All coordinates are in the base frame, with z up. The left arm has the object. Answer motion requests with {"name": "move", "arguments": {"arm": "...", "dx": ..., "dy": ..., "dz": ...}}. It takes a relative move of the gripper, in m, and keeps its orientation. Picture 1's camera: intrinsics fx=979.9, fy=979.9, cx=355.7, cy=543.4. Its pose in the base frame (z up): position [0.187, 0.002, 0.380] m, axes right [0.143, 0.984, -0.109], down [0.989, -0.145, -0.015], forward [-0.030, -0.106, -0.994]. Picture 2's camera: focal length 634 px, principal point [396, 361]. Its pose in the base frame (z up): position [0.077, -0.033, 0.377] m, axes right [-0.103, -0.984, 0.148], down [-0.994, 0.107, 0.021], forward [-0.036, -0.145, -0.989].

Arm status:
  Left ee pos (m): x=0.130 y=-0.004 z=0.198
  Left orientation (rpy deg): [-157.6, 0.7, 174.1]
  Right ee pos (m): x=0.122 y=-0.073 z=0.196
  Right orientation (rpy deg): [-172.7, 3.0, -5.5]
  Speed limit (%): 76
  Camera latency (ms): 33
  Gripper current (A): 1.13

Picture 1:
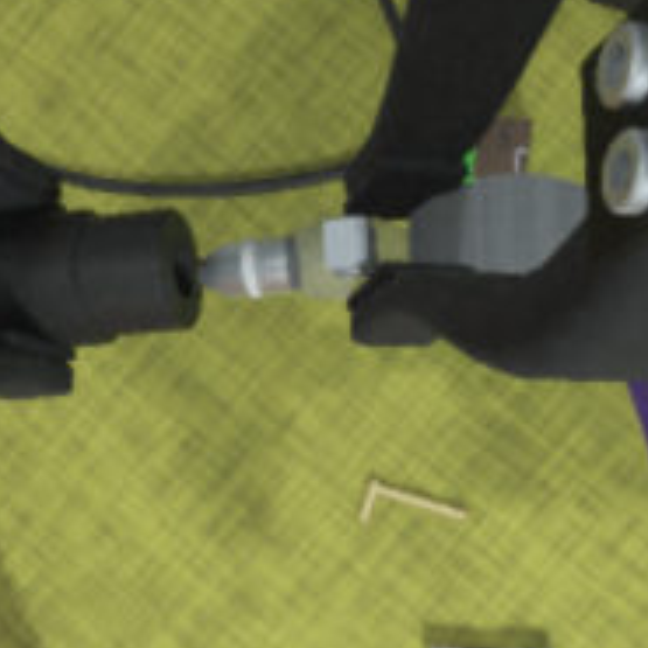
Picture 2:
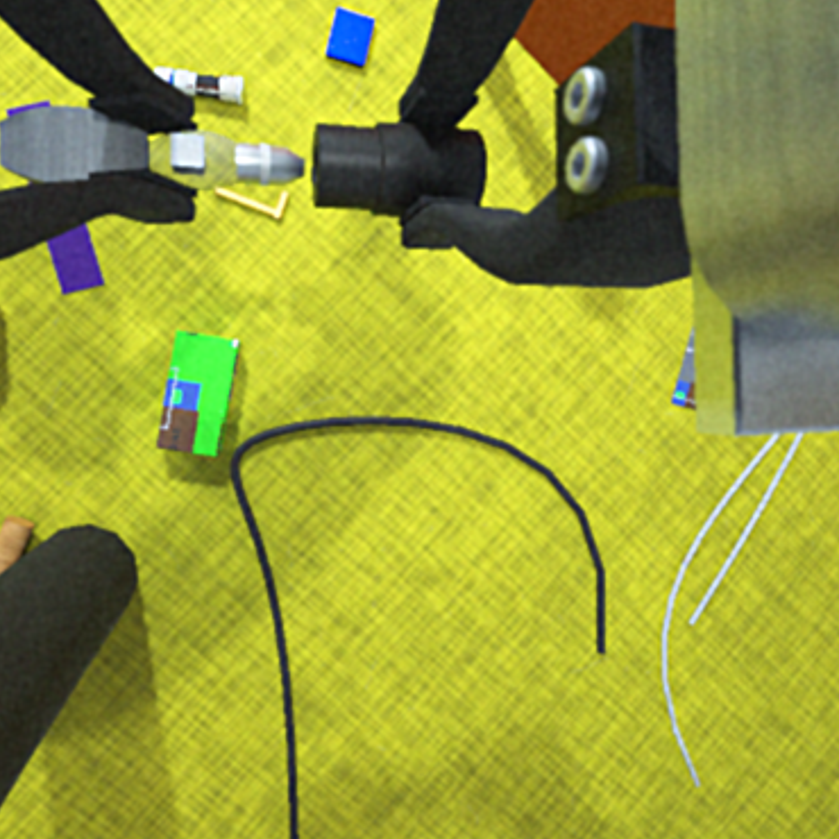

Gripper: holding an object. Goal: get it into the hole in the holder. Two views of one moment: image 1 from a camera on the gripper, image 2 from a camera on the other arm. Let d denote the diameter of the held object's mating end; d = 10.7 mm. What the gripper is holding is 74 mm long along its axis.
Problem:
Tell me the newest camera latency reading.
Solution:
33 ms
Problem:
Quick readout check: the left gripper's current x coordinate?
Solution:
0.130
